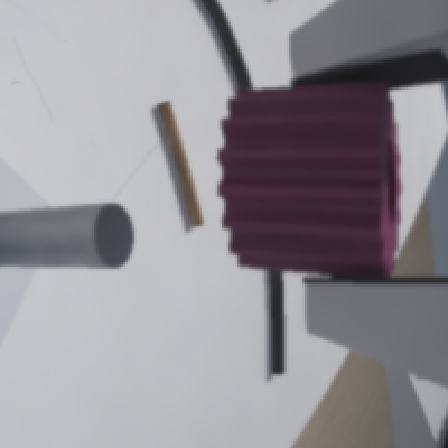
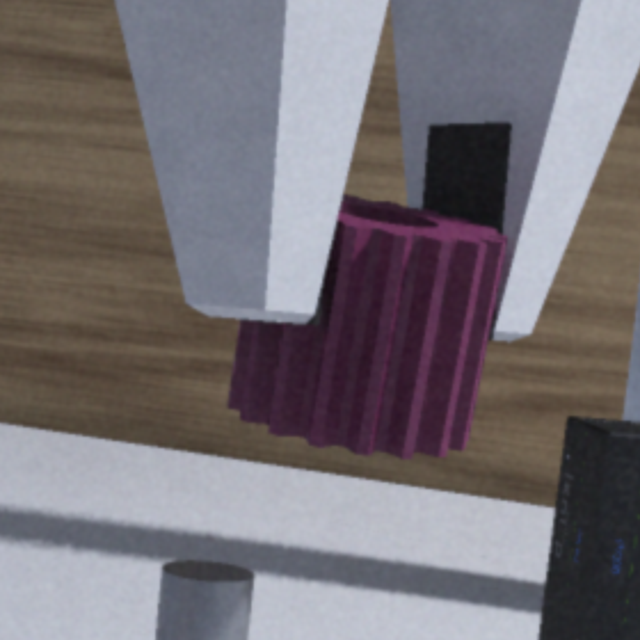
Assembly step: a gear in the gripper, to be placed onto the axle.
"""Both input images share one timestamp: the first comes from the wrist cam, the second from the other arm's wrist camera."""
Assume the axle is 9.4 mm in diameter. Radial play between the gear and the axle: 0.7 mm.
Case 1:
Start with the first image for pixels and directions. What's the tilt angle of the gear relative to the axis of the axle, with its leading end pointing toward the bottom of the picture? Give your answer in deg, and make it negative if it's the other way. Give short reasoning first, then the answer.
Leading end at (248, 179)
20 mm back along its center line: (386, 182)
If it were straight, that would be at (382, 170)
The difference has a component of 11.4 px toward the bottom of the picture
At about 8.28 px/mm, that's 11.4 / 8.28 = 1.4 mm
Its tail end leans asin(1.4 / 20) = 4° that way, so its leading end points toward the top of the picture
So: -4
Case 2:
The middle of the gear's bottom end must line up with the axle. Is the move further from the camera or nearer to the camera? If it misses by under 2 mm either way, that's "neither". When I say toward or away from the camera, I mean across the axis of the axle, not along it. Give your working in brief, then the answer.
The first image: leading end at (248, 179), axle at (114, 235)
The second image: leading end at (348, 420), axle at (208, 571)
Let g be the gap along the axis, d the offset away from the first image's camera, and s the offset downward in the first image
s ≈ -6.7 mm
In the first image it looks 19.7 mm out along the axis: 0.78 g + 0.63 d + 0.03 s = 19.7
In the second image it looks 16.2 mm out along the axis: 0.98 g - 0.14 d - 0.16 s = 16.2
Solving: g = 17.0 mm, d = 10.6 mm
So: nearer
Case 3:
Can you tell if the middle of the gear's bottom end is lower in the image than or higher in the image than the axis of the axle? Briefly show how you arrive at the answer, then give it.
Leading end at (248, 179), axle at (114, 235)
Gap along the axis ≈ 17.0 mm
Pushed straight on, it lands at (153, 187)
Its miss has a component of 45.7 px toward the top of the picture
Scale that way ≈ 6.8 px/mm
Offset = 45.7 / 6.8 = 6.7 mm
So: higher
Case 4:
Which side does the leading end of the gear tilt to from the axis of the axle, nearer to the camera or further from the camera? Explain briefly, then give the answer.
Leading end at (248, 179)
20 mm back along its center line: (386, 182)
If it were straight, that would be at (382, 170)
The difference has a component of 4.8 px further from the camera
At about 1.91 px/mm, that's 4.8 / 1.91 = 2.5 mm
Its tail end leans asin(2.5 / 20) = 7° that way, so its leading end points nearer to the camera
So: nearer
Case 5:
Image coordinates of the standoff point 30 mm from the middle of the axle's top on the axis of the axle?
(308, 231)
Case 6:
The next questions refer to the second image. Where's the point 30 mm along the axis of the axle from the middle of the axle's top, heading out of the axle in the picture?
(236, 275)
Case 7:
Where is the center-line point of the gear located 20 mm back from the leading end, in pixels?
(382, 222)
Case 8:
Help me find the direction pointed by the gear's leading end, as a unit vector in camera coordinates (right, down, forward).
[-0.18, 0.94, 0.28]
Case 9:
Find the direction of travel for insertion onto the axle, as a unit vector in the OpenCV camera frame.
[-0.11, 0.98, 0.16]
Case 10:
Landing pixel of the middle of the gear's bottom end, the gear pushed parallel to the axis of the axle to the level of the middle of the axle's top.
(330, 585)
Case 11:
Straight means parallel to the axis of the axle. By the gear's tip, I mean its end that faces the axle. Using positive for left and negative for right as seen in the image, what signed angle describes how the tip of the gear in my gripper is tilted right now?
3°
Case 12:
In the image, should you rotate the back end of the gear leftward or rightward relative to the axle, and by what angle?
Leftward, 3°
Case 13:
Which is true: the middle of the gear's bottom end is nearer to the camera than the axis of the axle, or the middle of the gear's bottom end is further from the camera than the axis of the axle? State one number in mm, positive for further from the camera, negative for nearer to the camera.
-1.3
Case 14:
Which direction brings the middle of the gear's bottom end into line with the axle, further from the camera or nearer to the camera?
further
